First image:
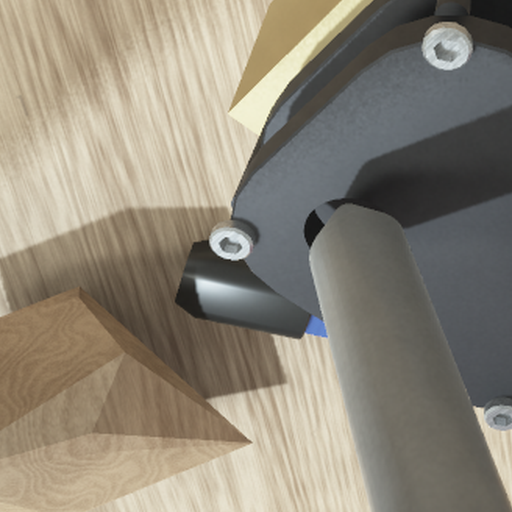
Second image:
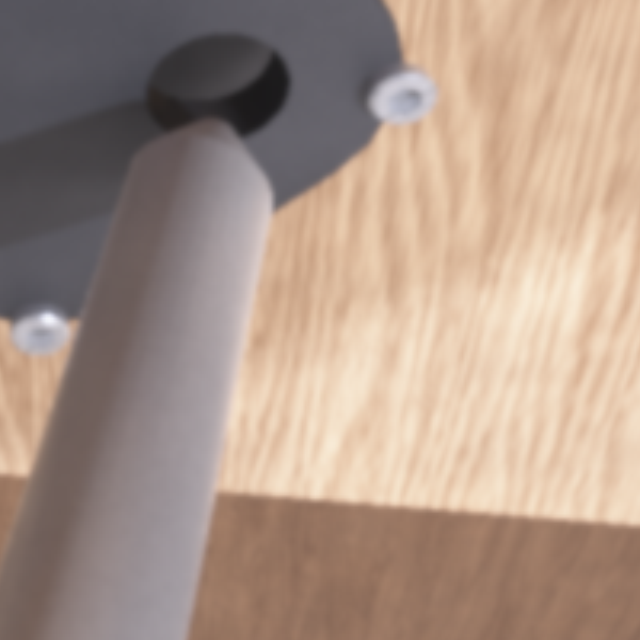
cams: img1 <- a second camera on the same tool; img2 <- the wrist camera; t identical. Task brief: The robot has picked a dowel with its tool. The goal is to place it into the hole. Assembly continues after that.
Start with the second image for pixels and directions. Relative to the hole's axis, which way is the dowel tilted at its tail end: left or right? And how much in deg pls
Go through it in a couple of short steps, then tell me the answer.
Tip at x=214, y=133
50 mm back along its center line: x=94, y=584
If it were straight, that would be at x=358, y=623
The difference has a component of 244.0 px left
At about 13.96 px/mm, that's 244.0 / 13.96 = 17.5 mm
Its tail end leans asin(17.5 / 50) = 20° that way, so its tip points right
Answer: 20 deg left
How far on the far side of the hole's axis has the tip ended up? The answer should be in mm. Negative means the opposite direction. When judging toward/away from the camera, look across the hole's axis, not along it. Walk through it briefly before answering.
The second image: tip at x=214, y=133, hole at x=217, y=90
The first image: tip at x=346, y=214, hole at x=351, y=234
Let g be the gap along the axis, d the offset away from the second image's camera, and s the offset to the right in the second image
s ≈ -1.6 mm
In the second image it looks 4.1 mm out along the axis: 0.67 g + 0.74 d + 0.01 s = 4.1
In the first image it looks -2.8 mm out along the axis: 0.7 g - 0.59 d + 0.41 s = -2.8
Solving: g = 0.9 mm, d = 4.7 mm
Answer: +4.7
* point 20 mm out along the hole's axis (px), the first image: x=326, y=338
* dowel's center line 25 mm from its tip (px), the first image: x=384, y=333
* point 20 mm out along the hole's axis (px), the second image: x=263, y=239
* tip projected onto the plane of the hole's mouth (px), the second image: x=212, y=127
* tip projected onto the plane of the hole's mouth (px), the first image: x=347, y=210
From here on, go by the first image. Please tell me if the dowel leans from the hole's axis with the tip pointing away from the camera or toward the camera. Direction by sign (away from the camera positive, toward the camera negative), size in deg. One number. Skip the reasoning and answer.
+8
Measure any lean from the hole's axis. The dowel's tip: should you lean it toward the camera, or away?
toward
